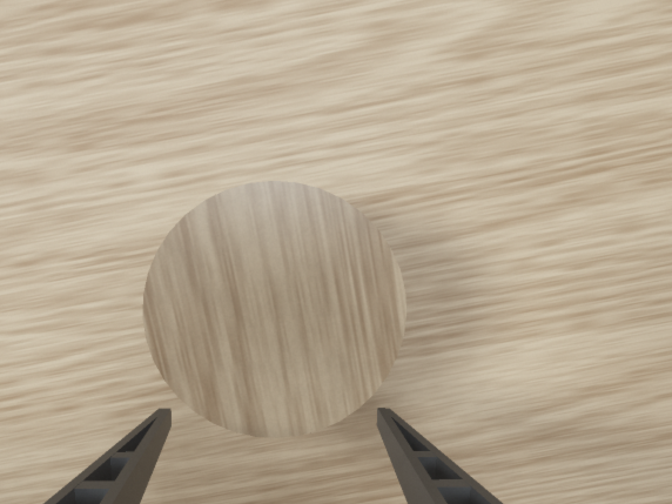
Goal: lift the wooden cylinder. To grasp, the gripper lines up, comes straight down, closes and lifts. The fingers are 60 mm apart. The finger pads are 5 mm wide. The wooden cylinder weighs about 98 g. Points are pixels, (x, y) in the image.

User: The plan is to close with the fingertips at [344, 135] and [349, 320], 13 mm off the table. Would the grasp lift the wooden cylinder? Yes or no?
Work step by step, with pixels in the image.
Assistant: Way in: a finger hits the wooden cylinder at [379, 350].
Answer: No
